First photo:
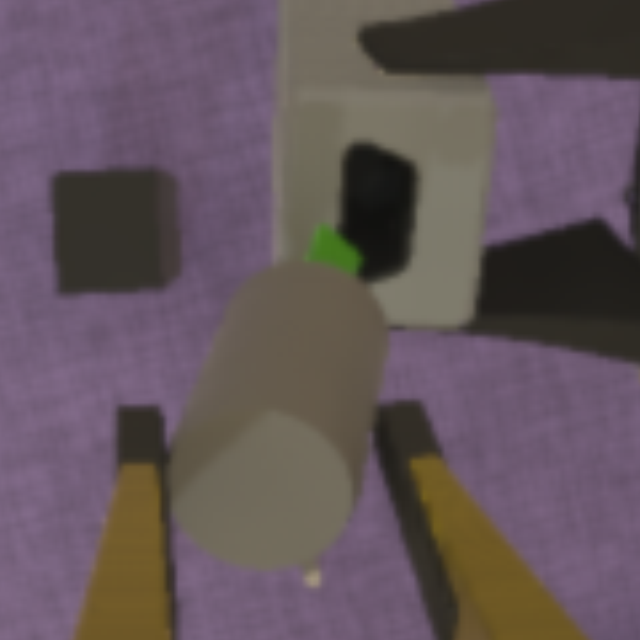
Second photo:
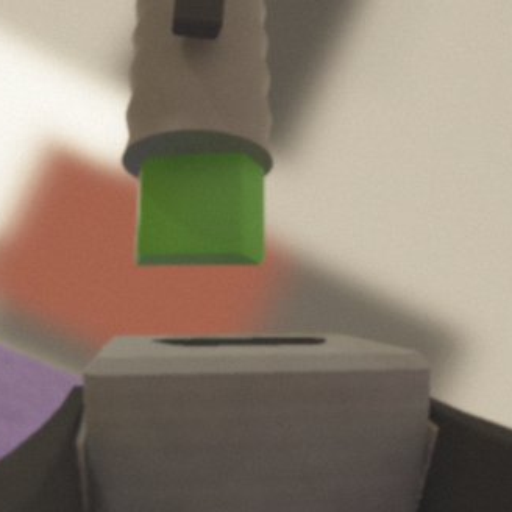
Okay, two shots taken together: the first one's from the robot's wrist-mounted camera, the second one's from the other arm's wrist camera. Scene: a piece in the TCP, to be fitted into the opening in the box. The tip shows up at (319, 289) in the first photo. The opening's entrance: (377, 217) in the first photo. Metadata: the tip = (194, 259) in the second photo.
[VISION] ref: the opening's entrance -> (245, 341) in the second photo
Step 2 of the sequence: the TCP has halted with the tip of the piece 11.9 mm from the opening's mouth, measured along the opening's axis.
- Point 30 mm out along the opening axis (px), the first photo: (393, 319)
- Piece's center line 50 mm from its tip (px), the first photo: (263, 473)
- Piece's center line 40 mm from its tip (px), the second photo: (199, 50)
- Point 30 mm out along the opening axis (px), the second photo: (240, 129)
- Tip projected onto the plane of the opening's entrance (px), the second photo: (195, 336)
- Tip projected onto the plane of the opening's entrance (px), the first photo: (317, 250)
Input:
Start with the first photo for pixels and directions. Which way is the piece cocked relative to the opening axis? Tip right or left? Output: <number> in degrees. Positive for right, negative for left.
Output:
+9.0
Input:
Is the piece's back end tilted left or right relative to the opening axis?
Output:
Left
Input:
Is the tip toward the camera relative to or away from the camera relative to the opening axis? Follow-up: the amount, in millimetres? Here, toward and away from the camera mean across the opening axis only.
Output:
Away, 4 mm
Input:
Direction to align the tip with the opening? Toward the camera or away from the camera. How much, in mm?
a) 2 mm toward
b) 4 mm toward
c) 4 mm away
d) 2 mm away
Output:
b
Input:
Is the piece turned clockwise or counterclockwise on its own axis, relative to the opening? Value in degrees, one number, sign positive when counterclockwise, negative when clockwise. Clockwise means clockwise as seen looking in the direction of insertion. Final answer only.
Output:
-16.2
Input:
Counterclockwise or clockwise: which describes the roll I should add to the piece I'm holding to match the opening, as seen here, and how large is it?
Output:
Counterclockwise, 16.2°.
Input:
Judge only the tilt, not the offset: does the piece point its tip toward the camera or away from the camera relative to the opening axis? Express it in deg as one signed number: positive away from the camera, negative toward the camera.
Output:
+5.3
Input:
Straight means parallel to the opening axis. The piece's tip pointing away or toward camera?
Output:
away
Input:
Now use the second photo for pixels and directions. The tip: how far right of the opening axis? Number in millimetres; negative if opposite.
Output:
-7
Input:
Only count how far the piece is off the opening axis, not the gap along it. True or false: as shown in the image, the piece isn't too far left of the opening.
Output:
False
